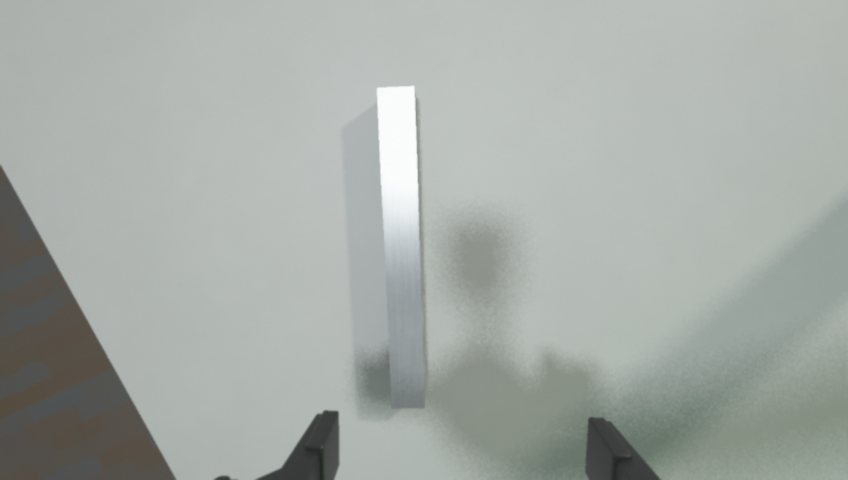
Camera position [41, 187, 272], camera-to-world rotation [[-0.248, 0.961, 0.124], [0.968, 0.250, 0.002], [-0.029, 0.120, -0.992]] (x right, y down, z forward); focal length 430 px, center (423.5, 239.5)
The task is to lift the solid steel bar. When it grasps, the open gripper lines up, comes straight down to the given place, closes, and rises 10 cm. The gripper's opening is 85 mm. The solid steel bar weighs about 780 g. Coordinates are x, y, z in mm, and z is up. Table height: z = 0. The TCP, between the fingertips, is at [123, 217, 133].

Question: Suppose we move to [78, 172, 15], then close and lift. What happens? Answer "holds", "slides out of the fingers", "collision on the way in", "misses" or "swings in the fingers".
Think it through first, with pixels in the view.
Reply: Open fingertips: [327, 239] and [468, 241]
Their height above the table: 15 mm
Way in: clear.
The fingers overlap it by 11 mm from their tips.
Width at the pads: 21 mm
Once gripped, the pads press on it head-on.
Weight: about 780 g
Center of mass: [404, 251], 7 mm horizontally from the middle of where it's gripped
The pads can hold that.
Answer: holds
